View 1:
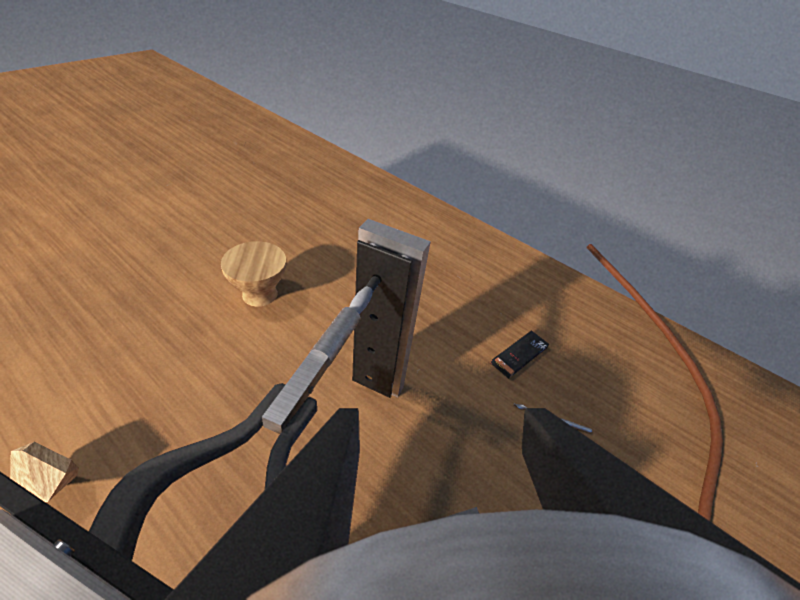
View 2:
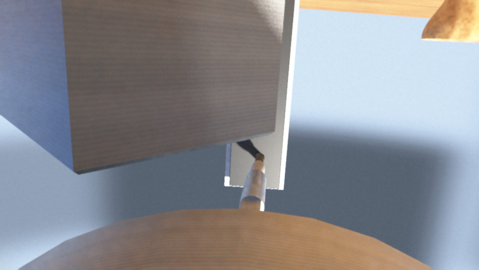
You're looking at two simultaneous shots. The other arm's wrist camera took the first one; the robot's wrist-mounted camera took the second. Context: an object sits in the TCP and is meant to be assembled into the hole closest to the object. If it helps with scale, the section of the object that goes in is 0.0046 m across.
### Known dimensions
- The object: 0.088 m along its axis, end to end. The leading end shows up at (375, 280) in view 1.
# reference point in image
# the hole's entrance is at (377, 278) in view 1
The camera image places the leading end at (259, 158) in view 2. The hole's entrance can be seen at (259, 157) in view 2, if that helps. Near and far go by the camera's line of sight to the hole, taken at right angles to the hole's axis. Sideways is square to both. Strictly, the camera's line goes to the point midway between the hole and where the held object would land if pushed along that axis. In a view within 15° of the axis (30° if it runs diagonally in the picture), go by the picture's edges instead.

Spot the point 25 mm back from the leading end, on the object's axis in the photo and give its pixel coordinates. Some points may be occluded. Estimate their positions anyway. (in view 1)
(353, 311)
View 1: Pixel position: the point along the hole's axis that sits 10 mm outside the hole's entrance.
(367, 290)
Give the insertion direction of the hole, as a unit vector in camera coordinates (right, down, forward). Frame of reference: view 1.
[0.43, -0.61, 0.67]
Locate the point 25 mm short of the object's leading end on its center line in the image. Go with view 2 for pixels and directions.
(256, 176)
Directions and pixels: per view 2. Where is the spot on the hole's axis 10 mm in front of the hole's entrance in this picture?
(259, 163)
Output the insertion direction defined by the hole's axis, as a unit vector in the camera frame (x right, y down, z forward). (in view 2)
[0.05, -0.25, 0.97]
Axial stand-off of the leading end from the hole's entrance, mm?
1.4 mm
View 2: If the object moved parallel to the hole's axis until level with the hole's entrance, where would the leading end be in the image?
(259, 157)
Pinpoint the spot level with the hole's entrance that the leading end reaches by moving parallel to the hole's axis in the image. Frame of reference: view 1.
(377, 278)
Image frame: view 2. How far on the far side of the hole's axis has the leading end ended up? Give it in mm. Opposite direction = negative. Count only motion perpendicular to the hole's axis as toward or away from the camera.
0.1
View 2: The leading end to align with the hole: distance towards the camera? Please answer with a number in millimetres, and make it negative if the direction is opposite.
0.1
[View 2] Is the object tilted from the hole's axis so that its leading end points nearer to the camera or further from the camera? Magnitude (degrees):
2.0° nearer
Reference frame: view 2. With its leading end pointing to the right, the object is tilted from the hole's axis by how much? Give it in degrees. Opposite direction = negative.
3.8
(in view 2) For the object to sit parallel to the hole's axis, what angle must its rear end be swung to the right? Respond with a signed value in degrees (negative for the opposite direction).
3.8
